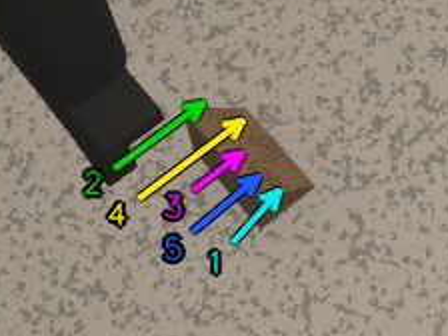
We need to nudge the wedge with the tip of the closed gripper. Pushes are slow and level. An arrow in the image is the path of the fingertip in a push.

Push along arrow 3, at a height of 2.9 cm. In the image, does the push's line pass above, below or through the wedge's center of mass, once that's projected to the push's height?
Through it

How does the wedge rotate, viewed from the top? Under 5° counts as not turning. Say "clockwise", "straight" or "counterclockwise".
straight
